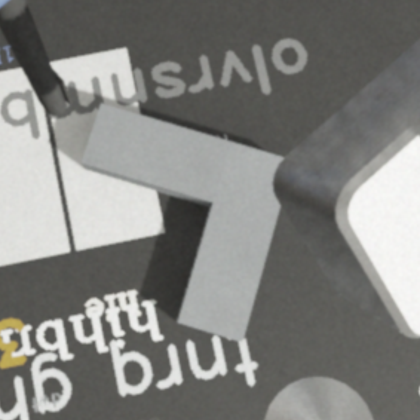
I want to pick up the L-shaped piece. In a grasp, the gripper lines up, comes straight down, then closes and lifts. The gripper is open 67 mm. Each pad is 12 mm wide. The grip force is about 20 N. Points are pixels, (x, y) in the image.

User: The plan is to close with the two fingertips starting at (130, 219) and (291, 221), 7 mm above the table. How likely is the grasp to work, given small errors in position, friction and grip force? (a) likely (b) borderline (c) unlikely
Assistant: a
